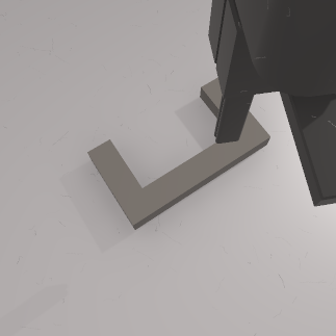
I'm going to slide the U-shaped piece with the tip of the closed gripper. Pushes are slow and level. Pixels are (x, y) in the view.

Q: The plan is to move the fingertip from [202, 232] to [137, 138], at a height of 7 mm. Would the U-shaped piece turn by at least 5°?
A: Yes.
